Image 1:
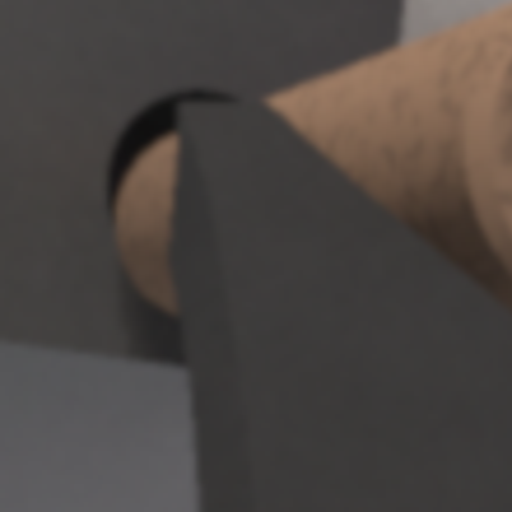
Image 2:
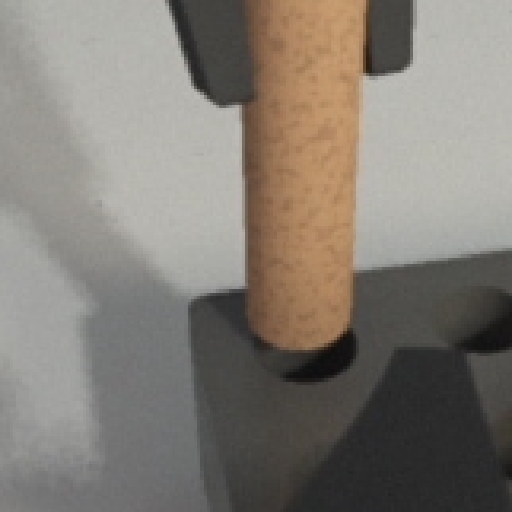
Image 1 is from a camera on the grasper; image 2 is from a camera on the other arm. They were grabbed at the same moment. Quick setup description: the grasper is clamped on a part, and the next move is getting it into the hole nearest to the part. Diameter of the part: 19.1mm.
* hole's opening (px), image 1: (198, 184)
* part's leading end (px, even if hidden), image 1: (205, 224)
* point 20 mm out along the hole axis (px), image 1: (251, 183)
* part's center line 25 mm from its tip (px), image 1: (276, 212)
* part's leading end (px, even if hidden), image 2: (298, 316)
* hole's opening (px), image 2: (305, 346)
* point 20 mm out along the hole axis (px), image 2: (304, 262)
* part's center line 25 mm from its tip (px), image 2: (299, 212)
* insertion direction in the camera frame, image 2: [-0.03, 0.75, 0.67]
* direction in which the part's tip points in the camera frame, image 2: [-0.05, 0.71, 0.70]
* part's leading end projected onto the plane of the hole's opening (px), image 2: (298, 331)
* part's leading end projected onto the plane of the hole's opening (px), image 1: (196, 224)

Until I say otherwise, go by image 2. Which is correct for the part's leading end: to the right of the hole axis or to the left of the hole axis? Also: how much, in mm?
1.2 mm left

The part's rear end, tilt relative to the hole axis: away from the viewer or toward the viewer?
toward

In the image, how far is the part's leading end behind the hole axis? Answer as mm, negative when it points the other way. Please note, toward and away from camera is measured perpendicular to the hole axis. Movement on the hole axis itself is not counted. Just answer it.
3.9

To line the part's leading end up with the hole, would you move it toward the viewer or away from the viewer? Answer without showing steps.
toward
